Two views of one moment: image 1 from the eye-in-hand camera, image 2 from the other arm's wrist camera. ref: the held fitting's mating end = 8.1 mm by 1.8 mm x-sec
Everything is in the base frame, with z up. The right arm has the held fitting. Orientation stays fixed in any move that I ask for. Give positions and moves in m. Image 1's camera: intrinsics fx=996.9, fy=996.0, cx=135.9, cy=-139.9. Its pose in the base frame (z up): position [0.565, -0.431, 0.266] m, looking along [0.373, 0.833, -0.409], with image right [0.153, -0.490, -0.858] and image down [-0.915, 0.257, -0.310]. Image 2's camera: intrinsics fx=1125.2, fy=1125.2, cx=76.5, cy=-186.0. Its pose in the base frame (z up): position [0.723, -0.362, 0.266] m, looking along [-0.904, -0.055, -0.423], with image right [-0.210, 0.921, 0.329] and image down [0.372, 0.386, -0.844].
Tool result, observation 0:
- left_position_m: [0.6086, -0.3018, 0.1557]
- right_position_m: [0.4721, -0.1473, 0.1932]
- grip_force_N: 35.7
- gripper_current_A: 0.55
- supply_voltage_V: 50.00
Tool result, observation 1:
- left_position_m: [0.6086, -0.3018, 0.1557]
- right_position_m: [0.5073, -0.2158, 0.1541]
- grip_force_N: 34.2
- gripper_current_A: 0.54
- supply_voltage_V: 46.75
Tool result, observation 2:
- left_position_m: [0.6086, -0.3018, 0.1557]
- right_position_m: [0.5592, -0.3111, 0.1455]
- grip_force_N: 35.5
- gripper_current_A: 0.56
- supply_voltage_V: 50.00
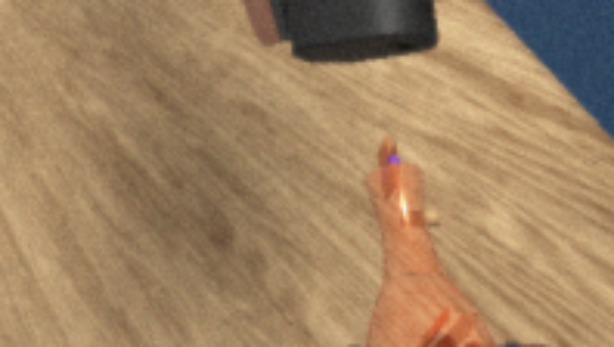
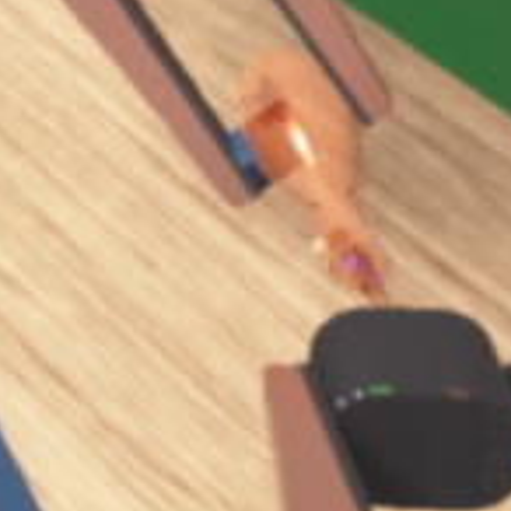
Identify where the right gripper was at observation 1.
[0.5073, -0.2158, 0.1541]

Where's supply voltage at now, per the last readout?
50.00 V

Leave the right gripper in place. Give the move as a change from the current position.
[0.0000, 0.0000, 0.0000]
